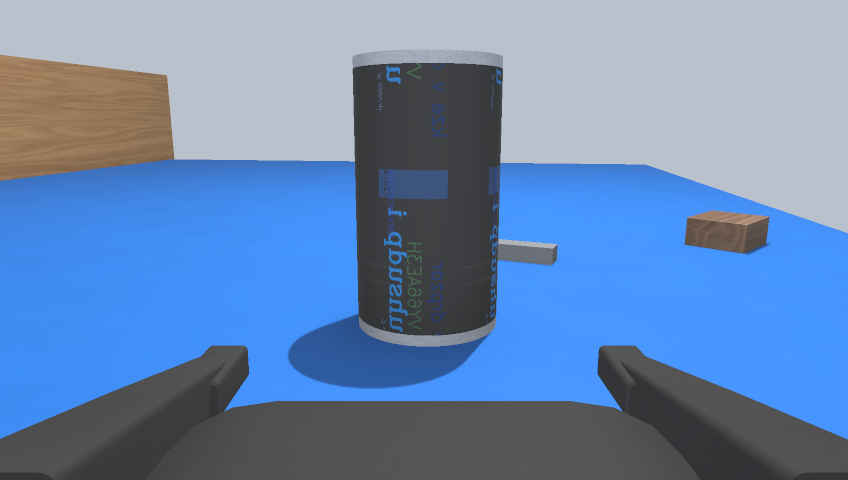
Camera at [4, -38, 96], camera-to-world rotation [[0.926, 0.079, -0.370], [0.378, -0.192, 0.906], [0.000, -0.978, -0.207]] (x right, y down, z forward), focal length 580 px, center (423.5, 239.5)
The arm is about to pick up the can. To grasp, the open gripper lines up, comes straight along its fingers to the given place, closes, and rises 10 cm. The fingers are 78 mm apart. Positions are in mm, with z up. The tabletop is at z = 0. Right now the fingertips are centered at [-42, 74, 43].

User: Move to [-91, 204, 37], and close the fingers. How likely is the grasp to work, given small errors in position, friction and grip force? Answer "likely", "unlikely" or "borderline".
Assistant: likely

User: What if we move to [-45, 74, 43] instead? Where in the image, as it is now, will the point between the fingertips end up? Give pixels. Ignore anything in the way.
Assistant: [408, 358]
